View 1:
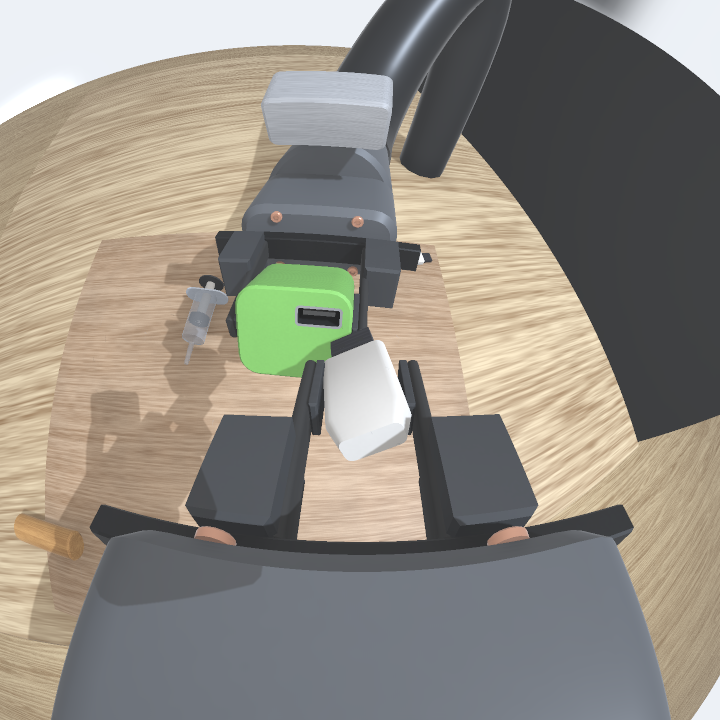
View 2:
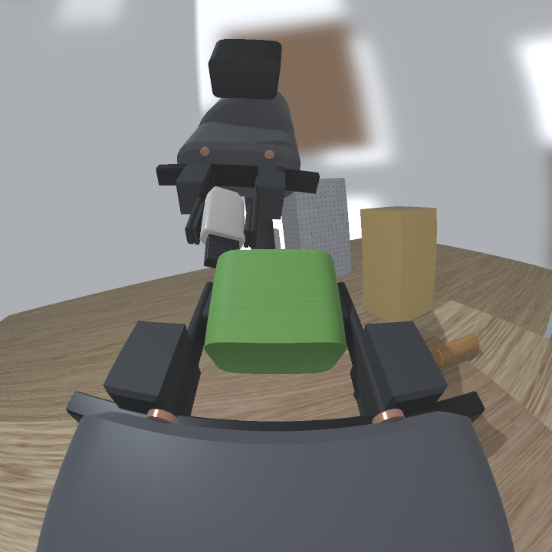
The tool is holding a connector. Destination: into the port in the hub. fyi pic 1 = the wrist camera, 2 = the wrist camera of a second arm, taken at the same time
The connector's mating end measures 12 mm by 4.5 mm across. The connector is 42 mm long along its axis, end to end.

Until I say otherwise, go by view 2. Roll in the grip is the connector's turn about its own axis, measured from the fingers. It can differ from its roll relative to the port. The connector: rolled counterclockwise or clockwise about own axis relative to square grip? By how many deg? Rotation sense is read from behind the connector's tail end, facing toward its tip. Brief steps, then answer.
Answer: Across its tip, its midline runs from x=205, y=262 to x=238, y=269
Square in the fingers, that would run from x=204, y=266 to x=239, y=265
So it's rolled about 21° counterclockwise
=> Counterclockwise, 21°
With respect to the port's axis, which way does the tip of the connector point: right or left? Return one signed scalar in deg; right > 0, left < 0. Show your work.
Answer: Tip at x=221, y=265
30 mm back along its center line: x=223, y=210
If it were straight, that would be at x=231, y=210
The difference has a component of 7.9 px left
At about 2.34 px/mm, that's 7.9 / 2.34 = 3.4 mm
Its tail end leans asin(3.4 / 30) = 7° that way, so its tip points right
=> 7
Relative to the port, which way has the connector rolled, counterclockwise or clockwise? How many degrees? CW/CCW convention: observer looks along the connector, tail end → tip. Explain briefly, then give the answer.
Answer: Across its tip, its midline runs from x=205, y=262 to x=238, y=269
Matched to the port, that would run from x=204, y=267 to x=239, y=264
So it's rolled about 27° counterclockwise
=> Counterclockwise, 27°
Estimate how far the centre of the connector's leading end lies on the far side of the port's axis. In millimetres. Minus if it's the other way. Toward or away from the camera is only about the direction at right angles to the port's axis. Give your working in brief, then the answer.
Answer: View 2: tip at x=221, y=265, port at x=249, y=265
View 1: tip at x=351, y=340, port at x=318, y=317
Let g be the gap along the axis, d the offset away from view 2's camera, and s the offset to the right in view 2
s ≈ -9.2 mm
In view 2 it looks -0.9 mm out along the axis: 0.79 g - 0.61 d - 0.05 s = -0.9
In view 1 it looks 3.7 mm out along the axis: 0.4 g + 0.84 d + 0.38 s = 3.7
Solving: g = 3.6 mm, d = 6.9 mm
=> 6.9
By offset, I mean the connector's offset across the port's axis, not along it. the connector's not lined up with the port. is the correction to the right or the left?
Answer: to the right
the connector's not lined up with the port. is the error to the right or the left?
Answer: to the left
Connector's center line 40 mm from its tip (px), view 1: x=371, y=435
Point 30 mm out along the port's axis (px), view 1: x=303, y=370
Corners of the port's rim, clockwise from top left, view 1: x=297, y=307, x=340, y=311, x=339, y=326, x=297, y=323
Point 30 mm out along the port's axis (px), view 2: x=255, y=206
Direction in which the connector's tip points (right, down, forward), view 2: [0.11, 0.80, -0.58]
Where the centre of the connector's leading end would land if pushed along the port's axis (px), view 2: x=220, y=274
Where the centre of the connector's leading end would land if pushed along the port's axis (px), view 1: x=352, y=335
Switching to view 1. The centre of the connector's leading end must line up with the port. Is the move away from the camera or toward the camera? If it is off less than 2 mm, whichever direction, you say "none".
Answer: Toward
